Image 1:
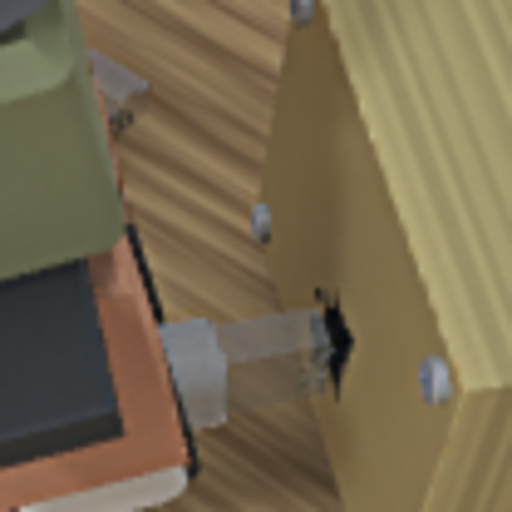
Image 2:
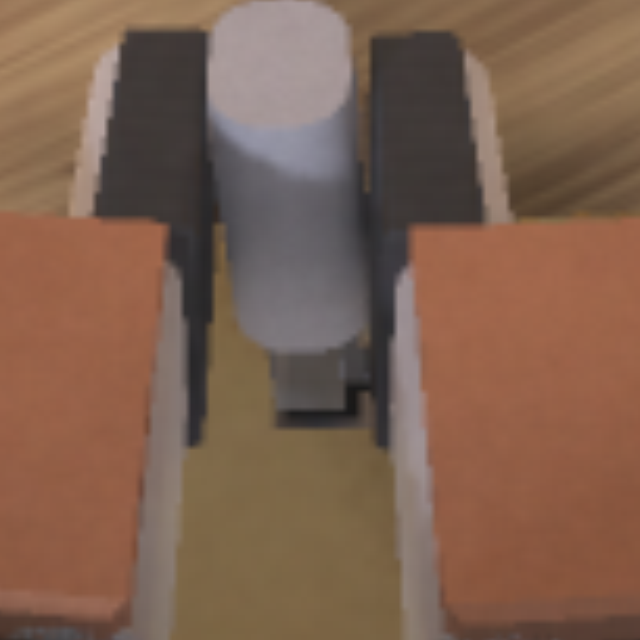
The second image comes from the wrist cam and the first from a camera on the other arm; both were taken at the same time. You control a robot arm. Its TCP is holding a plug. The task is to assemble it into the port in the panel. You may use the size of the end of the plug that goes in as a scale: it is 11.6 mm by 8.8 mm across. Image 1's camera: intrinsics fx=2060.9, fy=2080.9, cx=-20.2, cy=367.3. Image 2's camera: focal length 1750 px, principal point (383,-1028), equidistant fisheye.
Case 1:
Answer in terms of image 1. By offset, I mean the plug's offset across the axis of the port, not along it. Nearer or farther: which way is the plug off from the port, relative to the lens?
Nearer

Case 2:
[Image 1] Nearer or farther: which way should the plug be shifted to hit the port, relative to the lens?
Farther

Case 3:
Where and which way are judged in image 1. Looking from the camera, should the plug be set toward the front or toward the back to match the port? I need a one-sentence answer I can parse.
It should be set toward the back.

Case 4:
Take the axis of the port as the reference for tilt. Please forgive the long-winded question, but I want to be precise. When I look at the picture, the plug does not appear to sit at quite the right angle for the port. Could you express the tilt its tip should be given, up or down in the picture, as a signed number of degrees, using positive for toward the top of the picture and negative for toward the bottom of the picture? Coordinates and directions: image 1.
-3°
